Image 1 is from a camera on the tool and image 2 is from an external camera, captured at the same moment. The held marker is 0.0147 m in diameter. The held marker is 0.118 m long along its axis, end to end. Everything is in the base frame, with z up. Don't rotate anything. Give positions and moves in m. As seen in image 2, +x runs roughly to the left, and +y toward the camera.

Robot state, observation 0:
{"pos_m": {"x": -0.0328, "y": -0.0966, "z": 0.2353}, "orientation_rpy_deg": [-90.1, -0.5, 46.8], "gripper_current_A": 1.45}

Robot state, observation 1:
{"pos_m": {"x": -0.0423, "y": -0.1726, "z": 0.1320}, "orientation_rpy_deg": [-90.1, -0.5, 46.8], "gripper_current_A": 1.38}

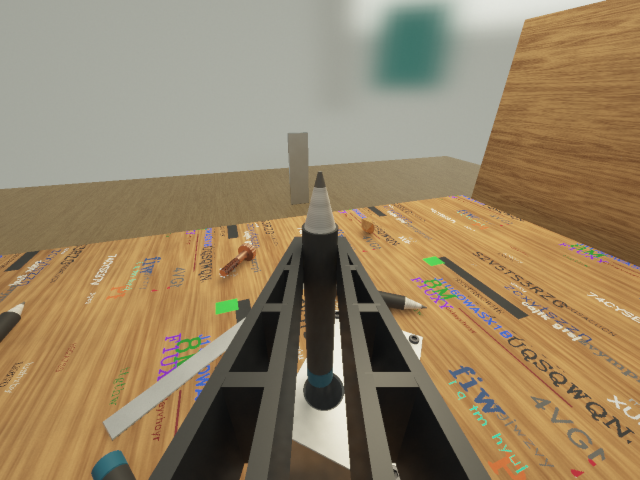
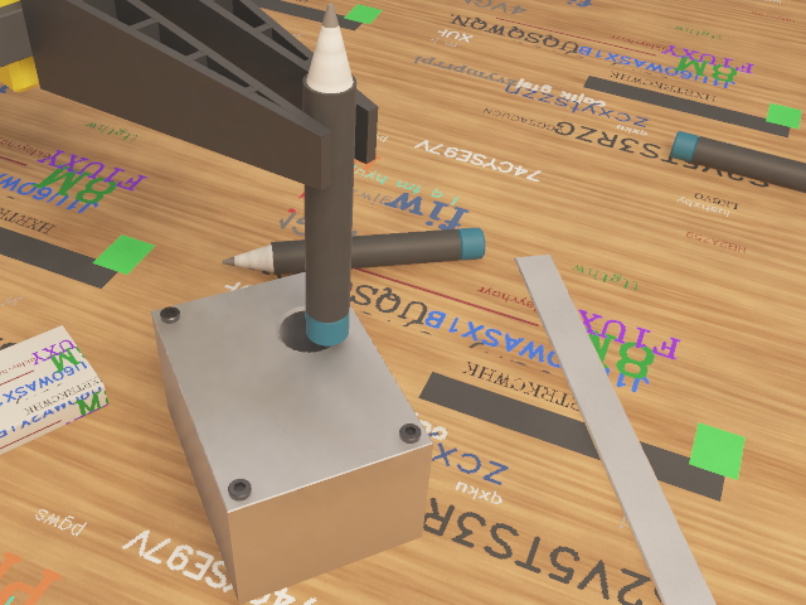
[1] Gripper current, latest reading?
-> 1.38 A
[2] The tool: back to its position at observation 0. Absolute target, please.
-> {"x": -0.0328, "y": -0.0966, "z": 0.2353}
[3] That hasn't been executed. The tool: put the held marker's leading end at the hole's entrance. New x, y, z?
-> {"x": -0.0359, "y": -0.1757, "z": 0.1307}
